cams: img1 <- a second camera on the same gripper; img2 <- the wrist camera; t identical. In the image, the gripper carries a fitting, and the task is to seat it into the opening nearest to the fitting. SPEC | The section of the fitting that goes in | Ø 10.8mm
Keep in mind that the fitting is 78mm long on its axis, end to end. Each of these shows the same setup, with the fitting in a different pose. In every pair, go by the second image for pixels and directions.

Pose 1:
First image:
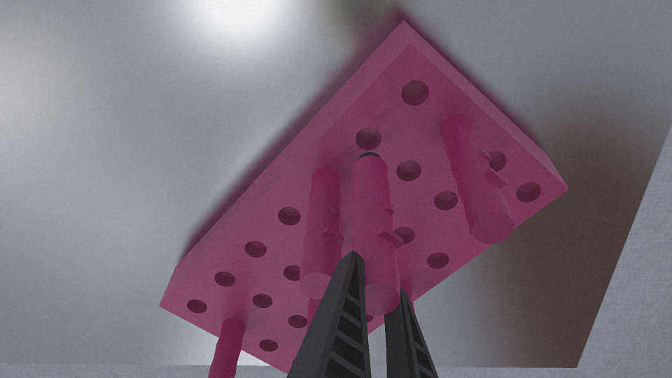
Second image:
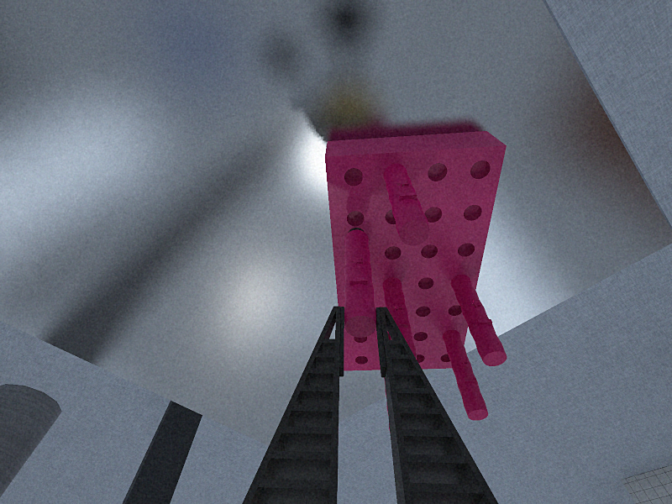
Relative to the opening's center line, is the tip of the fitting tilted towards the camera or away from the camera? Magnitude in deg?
0°

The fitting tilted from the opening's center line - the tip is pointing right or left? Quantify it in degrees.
0°

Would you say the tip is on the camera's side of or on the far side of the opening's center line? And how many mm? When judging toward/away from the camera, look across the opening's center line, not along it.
0.0 mm

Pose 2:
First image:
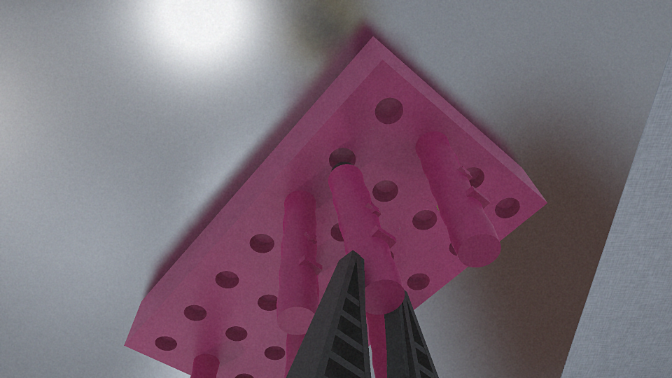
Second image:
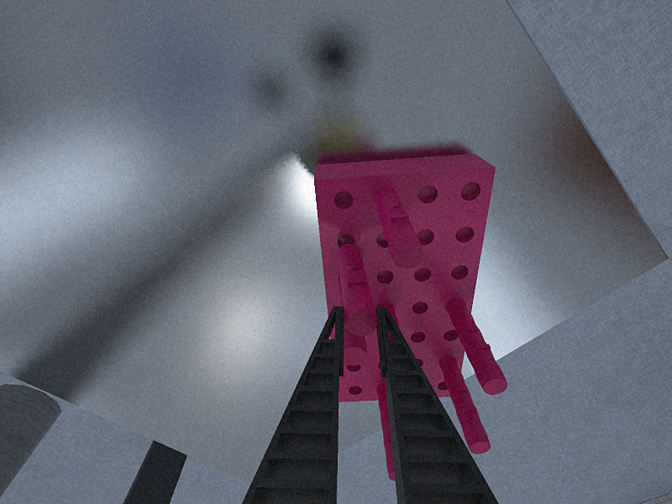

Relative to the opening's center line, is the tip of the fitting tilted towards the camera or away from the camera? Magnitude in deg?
5° away

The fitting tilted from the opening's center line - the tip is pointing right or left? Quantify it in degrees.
2° left

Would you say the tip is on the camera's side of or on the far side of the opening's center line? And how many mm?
1.3 mm to the far side

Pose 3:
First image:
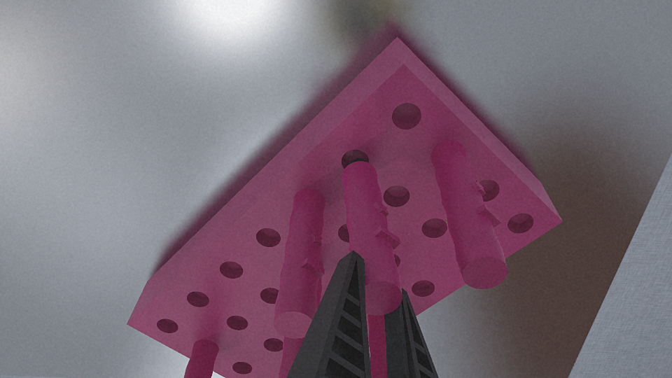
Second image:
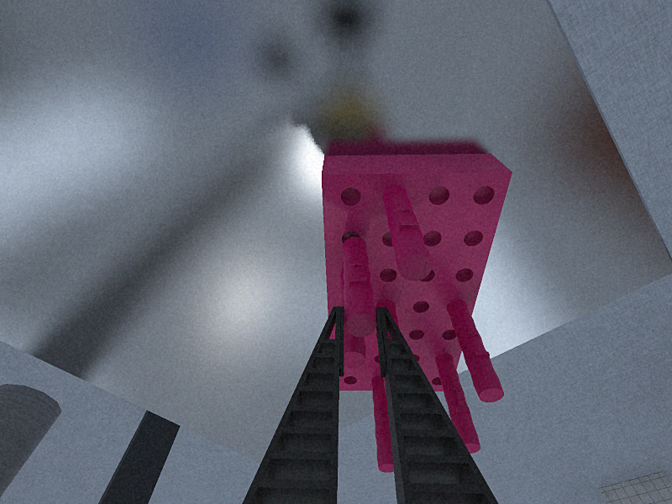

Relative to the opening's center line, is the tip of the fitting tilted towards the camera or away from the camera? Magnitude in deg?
5° away

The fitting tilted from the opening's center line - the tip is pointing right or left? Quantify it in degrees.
1° left

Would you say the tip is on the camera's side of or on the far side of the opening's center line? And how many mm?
0.3 mm to the far side
